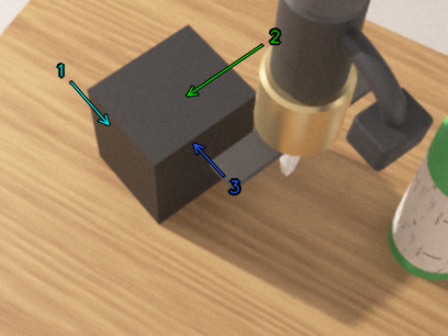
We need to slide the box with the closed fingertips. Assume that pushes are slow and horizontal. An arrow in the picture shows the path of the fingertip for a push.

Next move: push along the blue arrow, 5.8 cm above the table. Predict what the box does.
It slides along with almost no turn.
